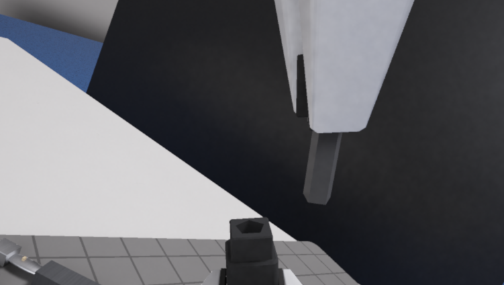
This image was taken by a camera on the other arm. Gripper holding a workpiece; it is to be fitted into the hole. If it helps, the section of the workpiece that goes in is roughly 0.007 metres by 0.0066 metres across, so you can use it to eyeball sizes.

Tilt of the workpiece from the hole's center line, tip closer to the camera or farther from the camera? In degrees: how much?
8° farther
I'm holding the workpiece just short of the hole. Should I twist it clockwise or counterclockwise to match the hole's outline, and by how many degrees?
Counterclockwise, 13 degrees.
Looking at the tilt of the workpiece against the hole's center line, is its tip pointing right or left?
Left
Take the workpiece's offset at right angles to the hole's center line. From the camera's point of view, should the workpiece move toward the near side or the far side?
Toward the far side.
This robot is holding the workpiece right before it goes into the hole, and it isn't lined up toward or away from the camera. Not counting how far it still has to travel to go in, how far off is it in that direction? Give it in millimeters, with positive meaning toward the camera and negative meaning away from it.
+6.4 mm
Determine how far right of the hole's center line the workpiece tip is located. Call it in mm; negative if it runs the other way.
17.7
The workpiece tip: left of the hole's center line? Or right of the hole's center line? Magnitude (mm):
17.7 mm right
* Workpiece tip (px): (316, 197)
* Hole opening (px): (250, 227)
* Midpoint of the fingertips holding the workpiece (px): (326, 122)
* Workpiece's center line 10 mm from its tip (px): (322, 162)
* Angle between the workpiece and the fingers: 10°
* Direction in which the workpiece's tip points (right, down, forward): [-0.07, 0.90, 0.42]
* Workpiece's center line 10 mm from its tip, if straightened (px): (318, 160)
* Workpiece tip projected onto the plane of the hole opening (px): (315, 240)
